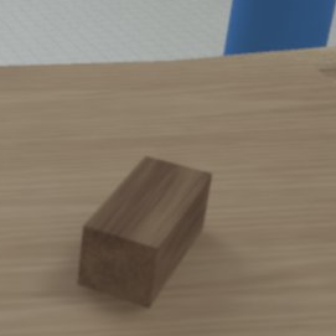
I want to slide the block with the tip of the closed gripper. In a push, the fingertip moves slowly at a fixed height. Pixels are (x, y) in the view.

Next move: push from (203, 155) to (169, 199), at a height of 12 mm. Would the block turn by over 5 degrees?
No

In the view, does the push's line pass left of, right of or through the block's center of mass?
Through it

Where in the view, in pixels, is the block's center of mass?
(147, 226)

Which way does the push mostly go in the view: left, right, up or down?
down
